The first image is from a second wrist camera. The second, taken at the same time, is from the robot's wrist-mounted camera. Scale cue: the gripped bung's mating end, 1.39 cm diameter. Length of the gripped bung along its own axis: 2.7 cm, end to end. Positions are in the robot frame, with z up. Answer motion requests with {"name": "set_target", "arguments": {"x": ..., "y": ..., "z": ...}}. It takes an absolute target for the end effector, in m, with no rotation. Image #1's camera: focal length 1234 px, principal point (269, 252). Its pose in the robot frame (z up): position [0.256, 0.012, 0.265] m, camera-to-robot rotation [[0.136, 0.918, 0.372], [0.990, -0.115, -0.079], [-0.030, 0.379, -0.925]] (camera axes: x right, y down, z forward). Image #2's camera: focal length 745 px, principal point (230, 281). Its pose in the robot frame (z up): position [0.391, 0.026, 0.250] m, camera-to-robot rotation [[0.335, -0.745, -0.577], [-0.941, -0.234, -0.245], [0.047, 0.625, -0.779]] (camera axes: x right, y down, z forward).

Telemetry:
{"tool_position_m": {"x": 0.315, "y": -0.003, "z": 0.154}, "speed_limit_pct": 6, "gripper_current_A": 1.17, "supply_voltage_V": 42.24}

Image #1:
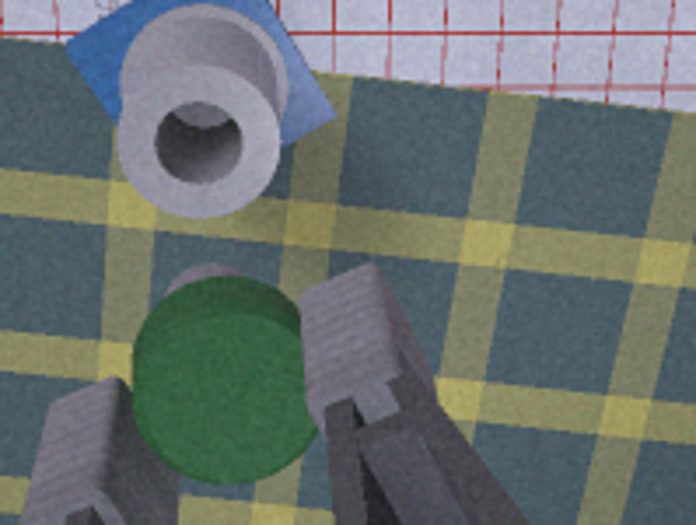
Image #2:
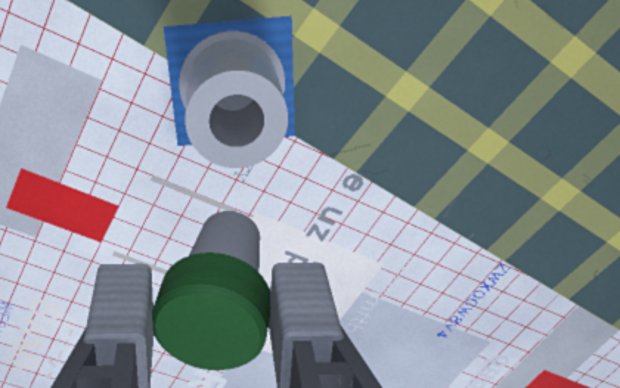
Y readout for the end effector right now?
-0.003

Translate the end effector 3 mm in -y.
{"name": "set_target", "arguments": {"x": 0.315, "y": -0.006, "z": 0.154}}
